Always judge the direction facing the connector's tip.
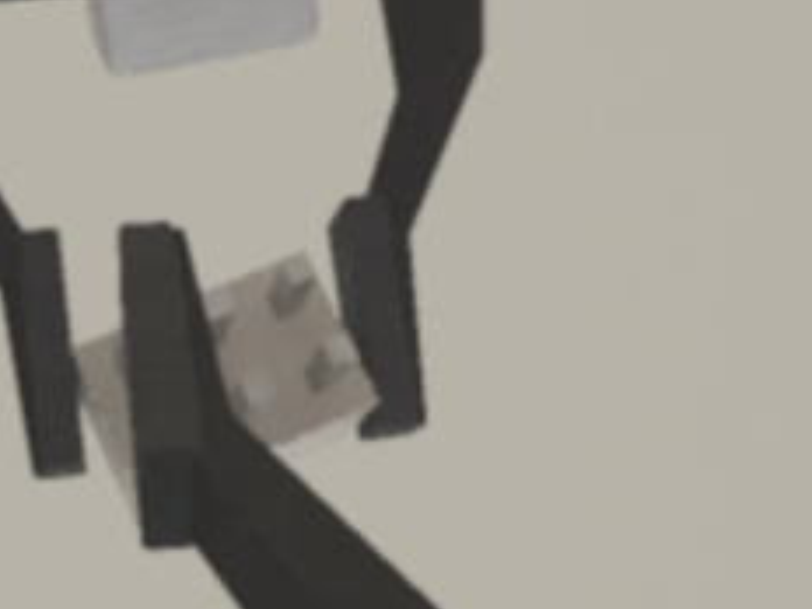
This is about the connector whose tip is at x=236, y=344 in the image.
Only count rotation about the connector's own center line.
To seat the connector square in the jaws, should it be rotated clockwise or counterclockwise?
clockwise

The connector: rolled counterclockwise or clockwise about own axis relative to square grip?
counterclockwise
